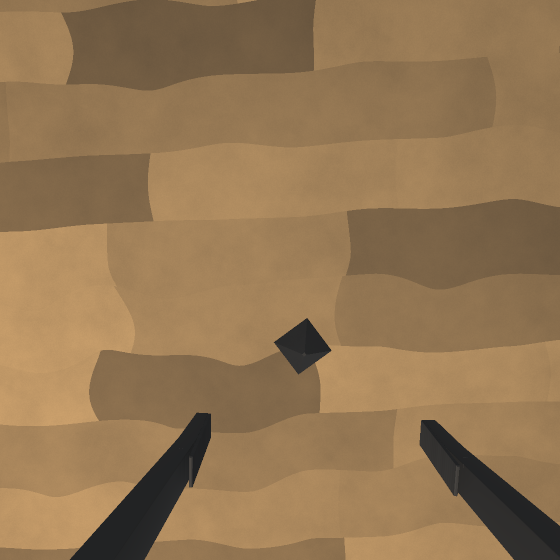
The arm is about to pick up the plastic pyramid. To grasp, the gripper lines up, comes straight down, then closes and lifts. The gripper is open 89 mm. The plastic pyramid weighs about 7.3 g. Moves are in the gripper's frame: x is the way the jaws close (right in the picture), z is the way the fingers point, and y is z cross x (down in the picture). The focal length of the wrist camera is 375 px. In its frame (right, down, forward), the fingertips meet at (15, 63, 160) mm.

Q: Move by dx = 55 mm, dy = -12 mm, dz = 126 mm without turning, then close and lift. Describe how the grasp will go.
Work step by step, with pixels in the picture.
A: Open fingertips: (316, 331) and (434, 334)
Their height above the table: 8 mm
Way in: a finger hits the plastic pyramid at (308, 339).
Answer: A finger hits the plastic pyramid on the way in.
